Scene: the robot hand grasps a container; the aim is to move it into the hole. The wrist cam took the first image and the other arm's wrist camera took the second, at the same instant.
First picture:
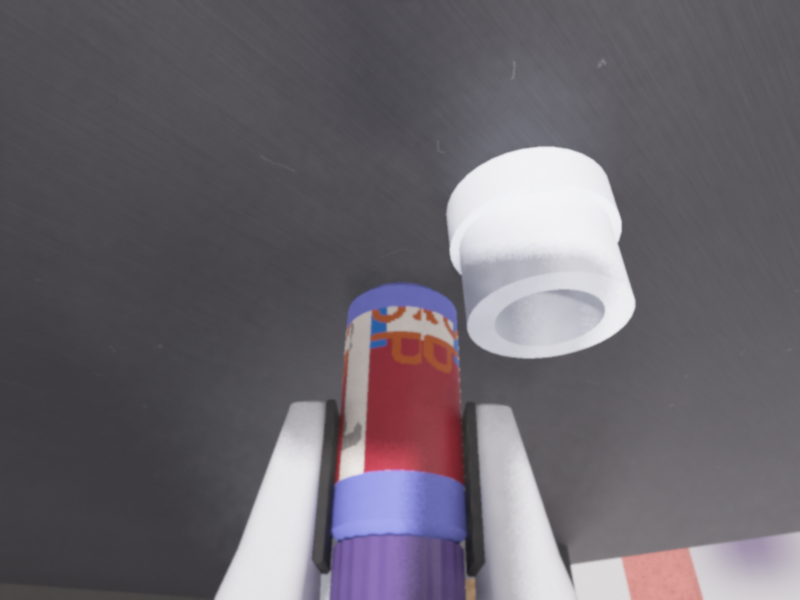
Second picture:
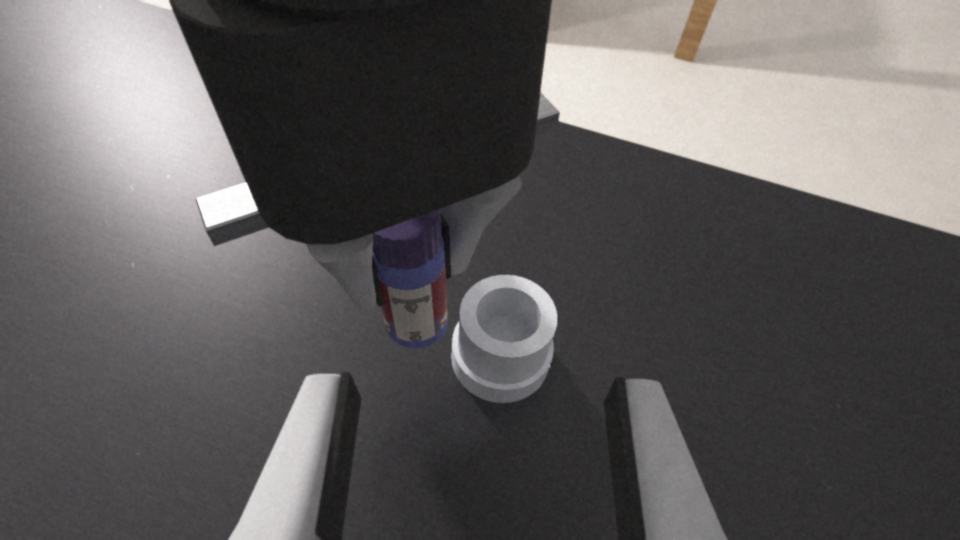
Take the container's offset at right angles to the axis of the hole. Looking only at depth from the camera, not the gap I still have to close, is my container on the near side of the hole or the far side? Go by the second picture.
It's on the near side.
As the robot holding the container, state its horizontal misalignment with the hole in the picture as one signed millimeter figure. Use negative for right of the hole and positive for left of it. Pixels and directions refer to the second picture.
+30 mm
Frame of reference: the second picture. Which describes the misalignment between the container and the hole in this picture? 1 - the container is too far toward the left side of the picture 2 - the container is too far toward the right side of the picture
1
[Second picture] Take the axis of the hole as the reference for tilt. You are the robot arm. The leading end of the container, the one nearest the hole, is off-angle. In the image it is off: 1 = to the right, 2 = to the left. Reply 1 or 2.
1
